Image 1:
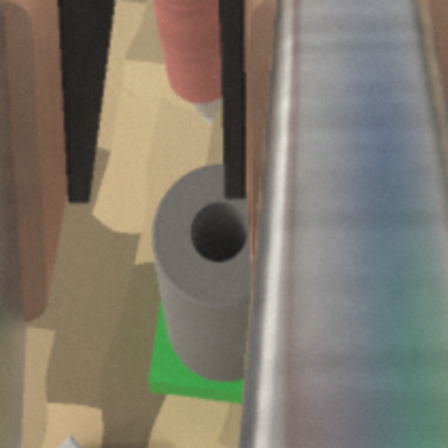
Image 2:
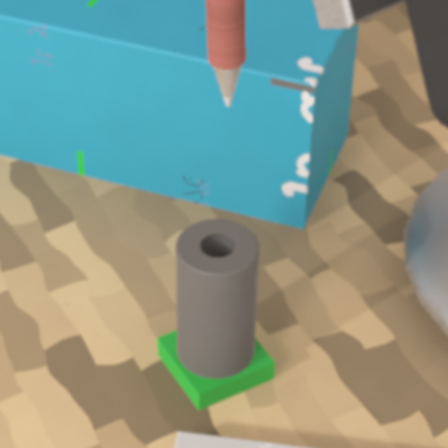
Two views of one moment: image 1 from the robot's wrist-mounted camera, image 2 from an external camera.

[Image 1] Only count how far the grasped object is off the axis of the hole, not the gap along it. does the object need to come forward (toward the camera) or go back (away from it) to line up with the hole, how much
back, 2.8 mm
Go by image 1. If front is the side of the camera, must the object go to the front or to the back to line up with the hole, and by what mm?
To the back, 2.8 mm.
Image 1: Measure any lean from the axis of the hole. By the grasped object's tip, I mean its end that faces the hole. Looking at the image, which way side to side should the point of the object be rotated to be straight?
Left
